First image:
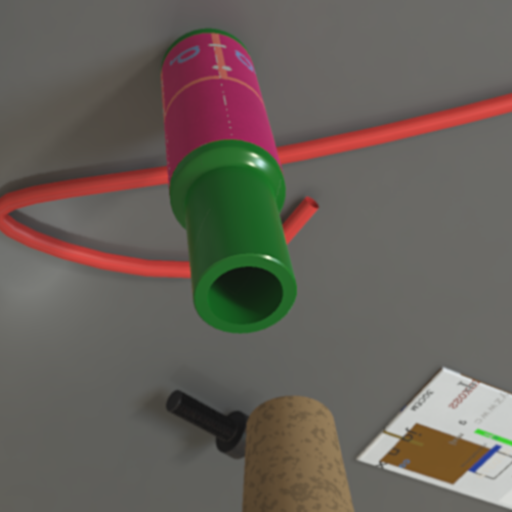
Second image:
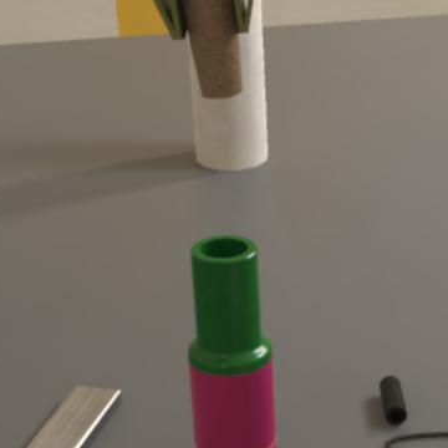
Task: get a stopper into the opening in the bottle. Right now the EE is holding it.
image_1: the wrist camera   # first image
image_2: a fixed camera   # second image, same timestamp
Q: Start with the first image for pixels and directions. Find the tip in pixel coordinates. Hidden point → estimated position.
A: (290, 425)
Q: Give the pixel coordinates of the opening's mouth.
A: (245, 296)
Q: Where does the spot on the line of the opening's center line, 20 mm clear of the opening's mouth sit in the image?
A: (256, 361)
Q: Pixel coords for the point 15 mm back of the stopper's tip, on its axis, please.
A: (297, 506)
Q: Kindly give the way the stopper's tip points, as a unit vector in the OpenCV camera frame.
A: [0.00, -0.58, 0.81]
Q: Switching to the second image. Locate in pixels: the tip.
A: (222, 92)
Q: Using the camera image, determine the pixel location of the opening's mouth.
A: (223, 248)
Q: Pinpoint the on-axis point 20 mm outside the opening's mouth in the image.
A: (220, 194)
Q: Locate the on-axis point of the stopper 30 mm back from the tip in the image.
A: (208, 4)
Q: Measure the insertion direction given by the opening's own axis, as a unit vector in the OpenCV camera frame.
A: [0.00, 0.87, 0.48]
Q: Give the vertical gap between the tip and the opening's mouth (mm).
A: 50.4 mm
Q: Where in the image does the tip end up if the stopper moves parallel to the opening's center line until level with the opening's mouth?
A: (230, 229)
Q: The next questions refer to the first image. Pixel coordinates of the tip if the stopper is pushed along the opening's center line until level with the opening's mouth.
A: (252, 236)
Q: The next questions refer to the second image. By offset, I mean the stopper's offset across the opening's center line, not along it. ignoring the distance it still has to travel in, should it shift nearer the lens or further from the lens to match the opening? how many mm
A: nearer the lens, 16.1 mm
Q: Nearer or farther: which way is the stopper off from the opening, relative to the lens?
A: Farther
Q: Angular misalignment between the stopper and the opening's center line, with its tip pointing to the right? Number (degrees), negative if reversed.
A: 5
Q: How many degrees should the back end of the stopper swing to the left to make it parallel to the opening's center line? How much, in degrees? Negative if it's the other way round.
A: -5
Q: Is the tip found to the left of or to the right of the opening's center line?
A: right
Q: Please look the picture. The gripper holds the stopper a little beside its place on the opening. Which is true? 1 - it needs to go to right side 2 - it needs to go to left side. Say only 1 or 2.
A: 2
